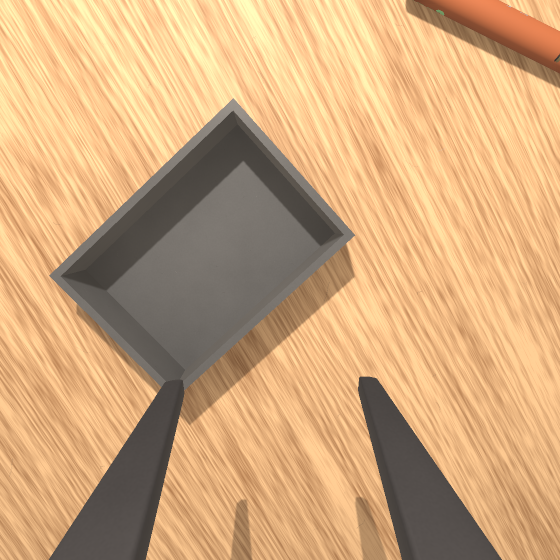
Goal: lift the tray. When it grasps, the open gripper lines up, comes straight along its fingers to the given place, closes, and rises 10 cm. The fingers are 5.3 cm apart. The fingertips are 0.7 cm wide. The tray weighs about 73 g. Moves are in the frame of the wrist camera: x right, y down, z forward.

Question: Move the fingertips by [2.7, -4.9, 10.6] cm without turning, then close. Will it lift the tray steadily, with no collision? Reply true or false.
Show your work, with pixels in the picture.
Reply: Open fingertips: [275, 249] and [372, 248]
Their height above the table: 1.1 cm
Way in: clear.
The fingers overlap it by 2.4 cm from their tips.
Width at the pads: 2.1 cm
Once gripped, the pads press on it head-on.
Weight: about 73 g
Center of mass: [208, 252]
The pads can hold that.
Answer: true

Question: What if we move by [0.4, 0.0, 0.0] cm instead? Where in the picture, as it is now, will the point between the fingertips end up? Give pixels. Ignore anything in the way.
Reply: [283, 385]

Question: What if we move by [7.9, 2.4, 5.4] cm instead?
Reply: [459, 410]

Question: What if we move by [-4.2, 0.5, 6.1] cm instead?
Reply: [180, 362]
